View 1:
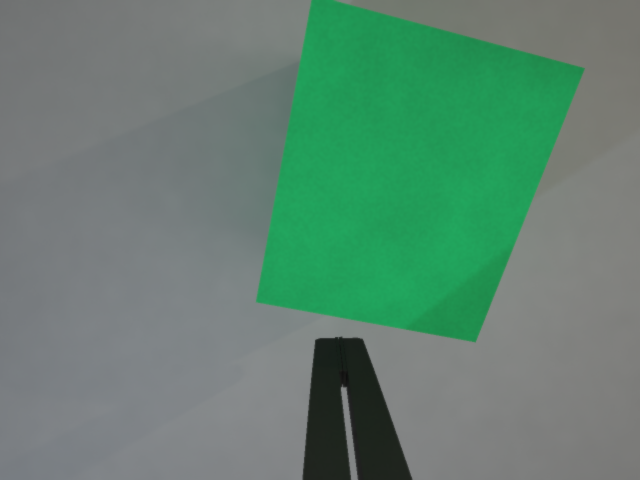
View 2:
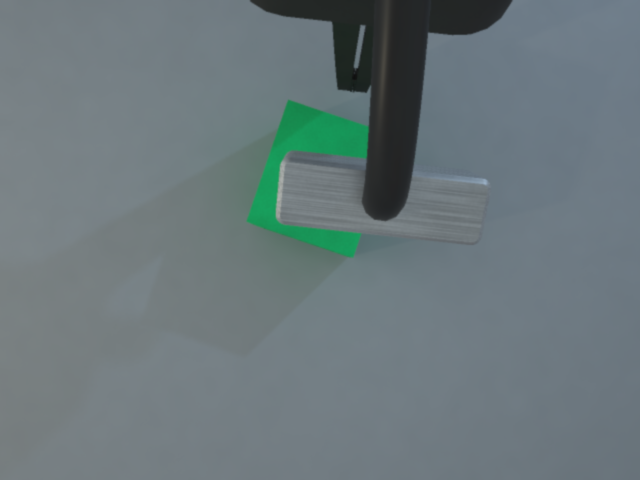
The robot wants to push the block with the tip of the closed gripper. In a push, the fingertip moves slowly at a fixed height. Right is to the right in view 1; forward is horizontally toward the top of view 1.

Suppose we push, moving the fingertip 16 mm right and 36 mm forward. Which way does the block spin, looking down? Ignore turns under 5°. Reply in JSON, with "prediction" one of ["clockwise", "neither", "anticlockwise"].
{"prediction": "anticlockwise"}

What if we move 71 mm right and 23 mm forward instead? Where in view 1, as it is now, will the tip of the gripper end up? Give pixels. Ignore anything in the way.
[548, 282]

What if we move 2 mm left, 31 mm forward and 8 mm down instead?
[331, 254]

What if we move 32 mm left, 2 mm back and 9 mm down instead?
[252, 337]

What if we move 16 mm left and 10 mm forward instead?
[292, 319]

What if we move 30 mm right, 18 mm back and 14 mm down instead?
[406, 360]
